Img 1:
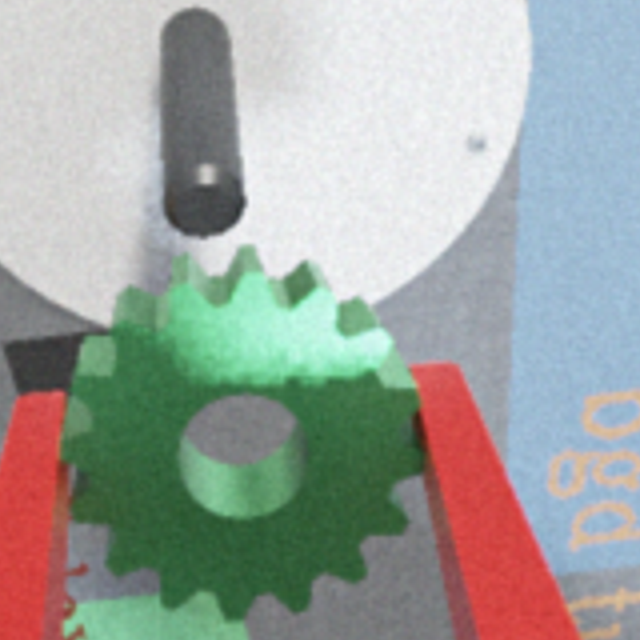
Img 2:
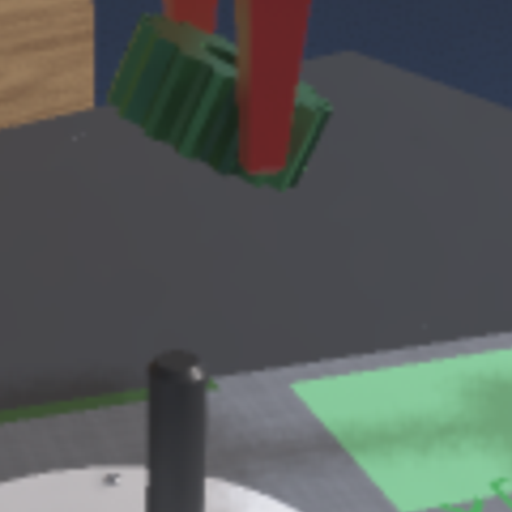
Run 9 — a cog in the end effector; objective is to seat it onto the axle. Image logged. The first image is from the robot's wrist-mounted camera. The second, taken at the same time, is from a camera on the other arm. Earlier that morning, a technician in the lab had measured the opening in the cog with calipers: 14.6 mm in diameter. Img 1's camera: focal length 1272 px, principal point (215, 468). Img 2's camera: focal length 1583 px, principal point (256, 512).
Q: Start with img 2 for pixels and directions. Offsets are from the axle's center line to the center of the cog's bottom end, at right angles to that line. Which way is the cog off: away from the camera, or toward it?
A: toward
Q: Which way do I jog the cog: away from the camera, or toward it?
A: away
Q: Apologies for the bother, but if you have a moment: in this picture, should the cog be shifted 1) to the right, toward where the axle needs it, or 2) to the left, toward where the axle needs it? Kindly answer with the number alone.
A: 2
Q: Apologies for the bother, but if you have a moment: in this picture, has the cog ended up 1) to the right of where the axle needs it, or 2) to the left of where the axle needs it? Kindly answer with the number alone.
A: 1
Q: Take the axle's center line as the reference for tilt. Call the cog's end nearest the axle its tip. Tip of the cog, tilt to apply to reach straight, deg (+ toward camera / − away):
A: -7°
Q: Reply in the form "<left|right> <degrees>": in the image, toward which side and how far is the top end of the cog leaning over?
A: right 23
